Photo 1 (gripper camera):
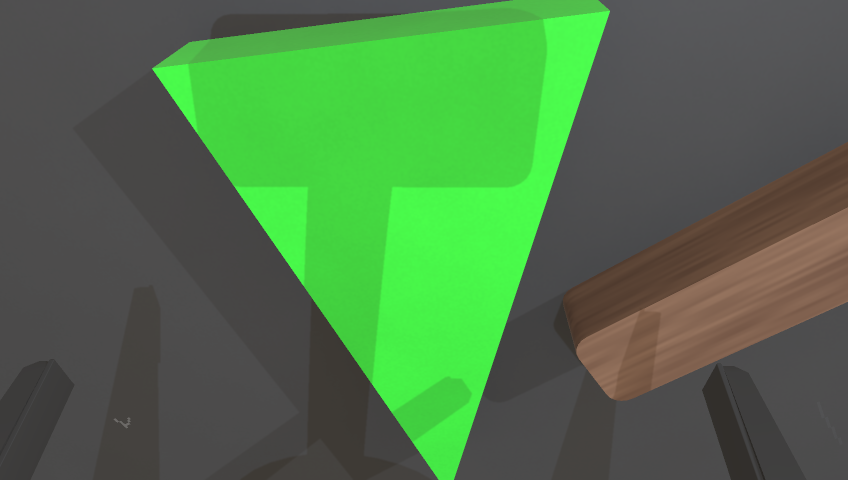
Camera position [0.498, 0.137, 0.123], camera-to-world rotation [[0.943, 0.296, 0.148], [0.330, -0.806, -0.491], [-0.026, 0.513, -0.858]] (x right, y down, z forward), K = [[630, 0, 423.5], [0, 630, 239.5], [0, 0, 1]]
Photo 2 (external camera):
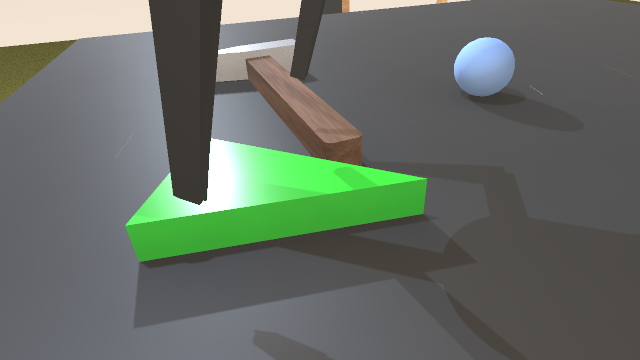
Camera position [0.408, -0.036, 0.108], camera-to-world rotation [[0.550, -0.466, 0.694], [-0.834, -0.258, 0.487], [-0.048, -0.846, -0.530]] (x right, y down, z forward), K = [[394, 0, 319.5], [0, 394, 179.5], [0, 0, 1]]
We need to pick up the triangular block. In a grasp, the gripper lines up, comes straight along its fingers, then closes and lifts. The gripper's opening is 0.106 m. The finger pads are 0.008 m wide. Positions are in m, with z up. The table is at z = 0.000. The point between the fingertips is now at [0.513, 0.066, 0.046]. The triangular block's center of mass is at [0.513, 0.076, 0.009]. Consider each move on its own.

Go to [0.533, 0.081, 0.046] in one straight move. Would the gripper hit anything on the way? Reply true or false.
false

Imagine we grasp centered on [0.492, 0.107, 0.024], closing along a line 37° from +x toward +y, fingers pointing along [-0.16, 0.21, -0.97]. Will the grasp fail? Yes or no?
Yes

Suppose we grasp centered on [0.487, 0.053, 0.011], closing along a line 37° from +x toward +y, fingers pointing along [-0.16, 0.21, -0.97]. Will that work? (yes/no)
no

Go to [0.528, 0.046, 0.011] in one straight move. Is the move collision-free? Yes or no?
No

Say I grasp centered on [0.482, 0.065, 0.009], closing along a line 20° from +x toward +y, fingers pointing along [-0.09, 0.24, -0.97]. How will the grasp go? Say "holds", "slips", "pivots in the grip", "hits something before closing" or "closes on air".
hits something before closing

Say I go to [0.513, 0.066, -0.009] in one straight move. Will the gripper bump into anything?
Yes

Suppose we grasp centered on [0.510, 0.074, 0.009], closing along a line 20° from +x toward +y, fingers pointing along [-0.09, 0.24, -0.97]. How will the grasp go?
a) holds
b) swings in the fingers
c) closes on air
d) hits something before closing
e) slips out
a

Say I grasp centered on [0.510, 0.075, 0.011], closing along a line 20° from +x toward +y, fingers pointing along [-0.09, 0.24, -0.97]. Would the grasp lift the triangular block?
Yes

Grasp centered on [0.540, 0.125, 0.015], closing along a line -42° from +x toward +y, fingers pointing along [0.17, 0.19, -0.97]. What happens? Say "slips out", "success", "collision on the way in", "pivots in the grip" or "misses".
collision on the way in

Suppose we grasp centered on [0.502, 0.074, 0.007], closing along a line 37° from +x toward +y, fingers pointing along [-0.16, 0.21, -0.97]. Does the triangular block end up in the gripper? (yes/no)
yes

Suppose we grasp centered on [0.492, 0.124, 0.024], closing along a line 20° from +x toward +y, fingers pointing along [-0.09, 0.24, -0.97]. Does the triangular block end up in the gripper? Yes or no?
No
